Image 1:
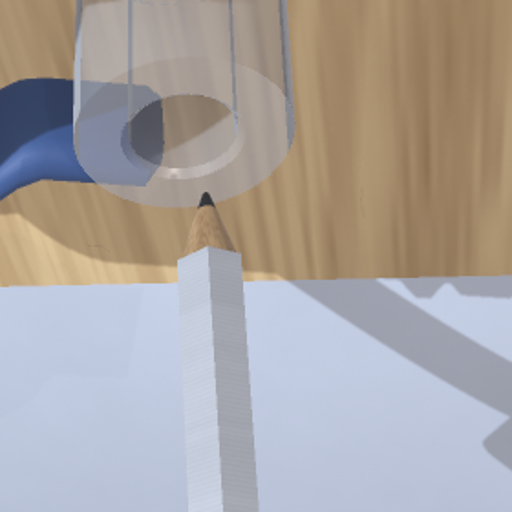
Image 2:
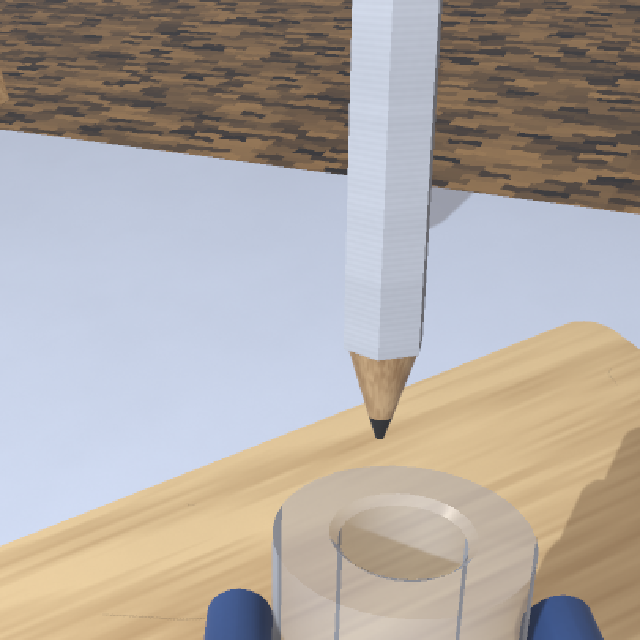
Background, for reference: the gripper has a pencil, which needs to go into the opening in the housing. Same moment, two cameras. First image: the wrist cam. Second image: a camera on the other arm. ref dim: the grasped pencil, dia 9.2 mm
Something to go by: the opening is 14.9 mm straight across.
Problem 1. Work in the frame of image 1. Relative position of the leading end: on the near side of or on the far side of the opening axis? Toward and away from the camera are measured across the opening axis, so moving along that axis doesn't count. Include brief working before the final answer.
Image 1: leading end at [205, 194], opening at [182, 138]
Image 2: leading end at [379, 437], opening at [403, 533]
Let g be the gap along the axis, d the offset away from image 1's camera, and s the offset to the right in image 1
s ≈ 2.8 mm
In image 1 it looks 7.1 mm out along the axis: 0.77 g + 0.64 d - 0.01 s = 7.1
In image 2 it looks -3.4 mm across the axis (right is positive): 0.92 d - 0.39 s = -3.4
Solving: g = 11.3 mm, d = -2.5 mm
Final answer: Near side
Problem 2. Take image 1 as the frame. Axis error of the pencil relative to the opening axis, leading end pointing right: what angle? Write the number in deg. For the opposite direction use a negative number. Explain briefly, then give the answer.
Leading end at [205, 194]
30 mm back along its center line: [217, 397]
If it were straight, that would be at [212, 398]
The difference has a component of 5.4 px right
At about 8.35 px/mm, that's 5.4 / 8.35 = 0.6 mm
Its rear end leans asin(0.6 / 30) = 1° that way, so its leading end points left
Final answer: -1
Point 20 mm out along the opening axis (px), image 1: [185, 262]
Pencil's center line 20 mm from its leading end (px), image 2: [386, 266]
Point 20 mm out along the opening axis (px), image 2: [414, 376]
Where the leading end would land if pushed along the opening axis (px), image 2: [374, 522]
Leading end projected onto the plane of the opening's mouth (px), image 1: [203, 125]
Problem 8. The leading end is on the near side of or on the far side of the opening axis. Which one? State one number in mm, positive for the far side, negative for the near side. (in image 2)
+1.7
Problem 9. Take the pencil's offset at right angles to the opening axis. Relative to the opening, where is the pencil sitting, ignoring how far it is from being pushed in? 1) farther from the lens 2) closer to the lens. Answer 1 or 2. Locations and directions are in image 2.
1
